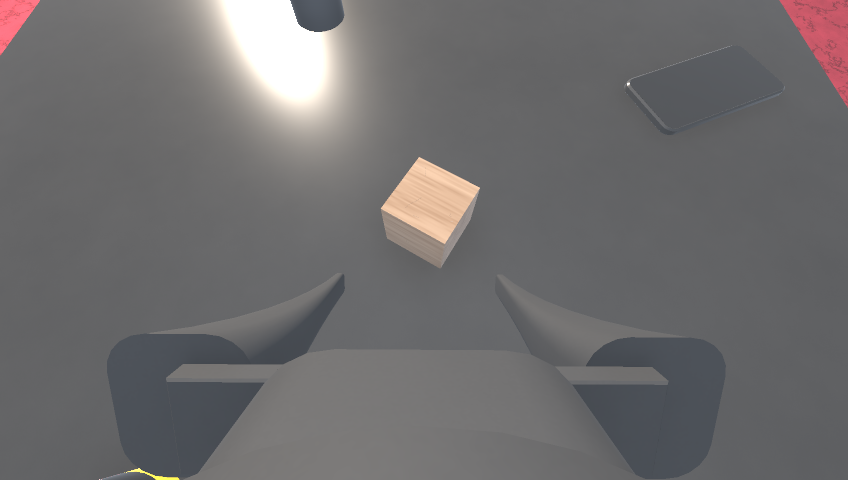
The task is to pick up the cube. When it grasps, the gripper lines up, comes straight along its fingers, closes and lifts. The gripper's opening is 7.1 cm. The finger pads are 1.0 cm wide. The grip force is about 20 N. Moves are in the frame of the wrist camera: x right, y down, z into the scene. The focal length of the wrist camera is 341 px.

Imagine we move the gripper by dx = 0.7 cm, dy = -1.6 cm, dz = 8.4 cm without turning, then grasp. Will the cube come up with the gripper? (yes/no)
no

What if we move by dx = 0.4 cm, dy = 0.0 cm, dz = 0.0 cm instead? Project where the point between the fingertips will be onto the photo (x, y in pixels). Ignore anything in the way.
[428, 282]

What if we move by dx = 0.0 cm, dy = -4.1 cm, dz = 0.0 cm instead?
[420, 196]

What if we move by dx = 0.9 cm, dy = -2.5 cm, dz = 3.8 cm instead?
[436, 232]

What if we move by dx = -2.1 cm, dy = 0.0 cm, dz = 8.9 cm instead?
[392, 267]

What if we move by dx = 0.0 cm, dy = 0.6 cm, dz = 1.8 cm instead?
[420, 290]

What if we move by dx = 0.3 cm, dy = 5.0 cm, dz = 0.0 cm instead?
[427, 388]

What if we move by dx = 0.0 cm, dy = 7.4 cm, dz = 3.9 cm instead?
[420, 401]
